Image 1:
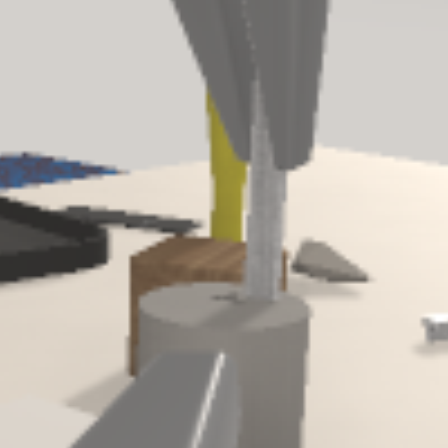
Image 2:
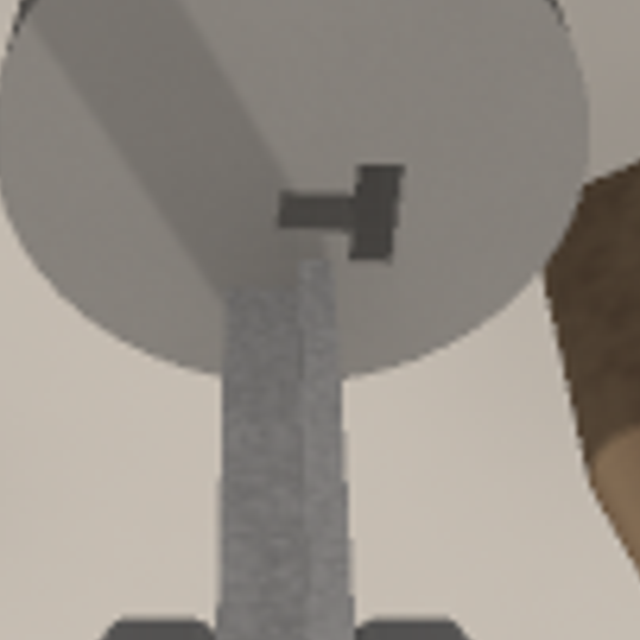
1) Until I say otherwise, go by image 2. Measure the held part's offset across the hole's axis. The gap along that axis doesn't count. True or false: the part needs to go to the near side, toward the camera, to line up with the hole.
True
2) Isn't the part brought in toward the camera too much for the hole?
No
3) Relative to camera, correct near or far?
Near
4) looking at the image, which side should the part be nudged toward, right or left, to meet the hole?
right
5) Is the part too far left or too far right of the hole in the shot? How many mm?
Left, 5 mm
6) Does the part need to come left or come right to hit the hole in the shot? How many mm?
Right, 5 mm
